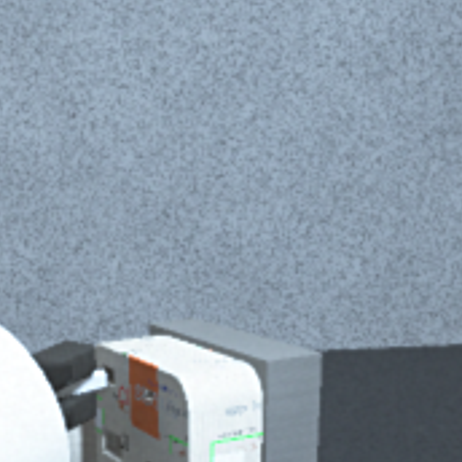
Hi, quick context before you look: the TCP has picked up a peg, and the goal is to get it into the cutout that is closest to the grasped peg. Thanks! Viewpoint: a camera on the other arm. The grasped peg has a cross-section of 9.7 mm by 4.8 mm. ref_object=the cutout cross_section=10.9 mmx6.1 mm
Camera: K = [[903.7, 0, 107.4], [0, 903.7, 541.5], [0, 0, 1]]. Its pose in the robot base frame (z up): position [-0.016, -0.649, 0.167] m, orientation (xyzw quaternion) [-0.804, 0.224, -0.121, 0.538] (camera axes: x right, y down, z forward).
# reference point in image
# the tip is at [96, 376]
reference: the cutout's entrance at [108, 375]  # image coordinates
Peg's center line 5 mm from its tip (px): [86, 379]
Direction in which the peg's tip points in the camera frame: [0.71, -0.29, 0.64]
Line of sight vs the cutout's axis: 68°
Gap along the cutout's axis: 5 mm
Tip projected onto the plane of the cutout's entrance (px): [110, 374]

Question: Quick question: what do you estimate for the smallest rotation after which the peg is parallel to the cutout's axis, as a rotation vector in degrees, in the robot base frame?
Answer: [0, -1, -22]

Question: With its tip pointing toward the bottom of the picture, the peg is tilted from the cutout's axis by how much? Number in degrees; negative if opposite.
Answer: -4

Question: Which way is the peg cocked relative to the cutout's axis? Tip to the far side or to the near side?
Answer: Far side

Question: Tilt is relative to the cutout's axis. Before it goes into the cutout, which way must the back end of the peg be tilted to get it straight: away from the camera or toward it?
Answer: The back end must be tilted 21° away from the camera.

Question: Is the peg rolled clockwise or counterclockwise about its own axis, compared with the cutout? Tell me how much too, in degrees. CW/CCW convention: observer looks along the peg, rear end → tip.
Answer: Can't tell exactly from this view: probably between 44° clockwise and 2° counterclockwise. A closer look or another angle would help.

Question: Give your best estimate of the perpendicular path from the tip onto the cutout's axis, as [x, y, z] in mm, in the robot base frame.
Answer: [0.1, 1.4, -0.6]

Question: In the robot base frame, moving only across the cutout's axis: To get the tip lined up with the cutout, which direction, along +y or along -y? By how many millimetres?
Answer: Hard to tell from this view: somewhere between 7 mm -y and 3 mm +y. I'd look again from closer, or from another side.

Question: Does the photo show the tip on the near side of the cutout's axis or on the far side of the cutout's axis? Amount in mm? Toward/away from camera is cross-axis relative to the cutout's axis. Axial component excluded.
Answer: Hard to tell from this view: somewhere between 7 mm to the near side and 4 mm to the far side. I'd look again from closer, or from another side.

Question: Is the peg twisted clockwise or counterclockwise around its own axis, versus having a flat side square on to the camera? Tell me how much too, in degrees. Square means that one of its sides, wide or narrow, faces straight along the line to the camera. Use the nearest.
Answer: Unclear from this view: somewhere between 36° clockwise and 10° counterclockwise. I'd look again from closer, or from another side.

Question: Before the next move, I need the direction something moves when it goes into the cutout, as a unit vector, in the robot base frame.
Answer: [0.99, -0.11, 0.00]
